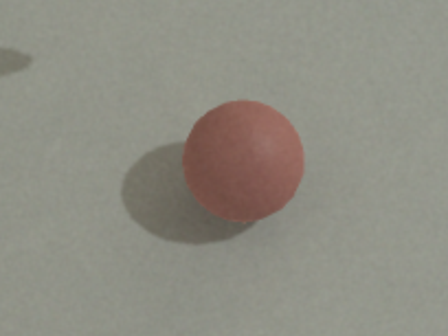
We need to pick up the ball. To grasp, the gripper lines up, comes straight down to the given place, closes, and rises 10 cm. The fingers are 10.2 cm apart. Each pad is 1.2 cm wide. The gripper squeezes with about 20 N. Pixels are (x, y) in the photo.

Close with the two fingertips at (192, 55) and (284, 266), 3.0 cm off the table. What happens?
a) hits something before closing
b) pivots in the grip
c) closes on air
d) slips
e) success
e
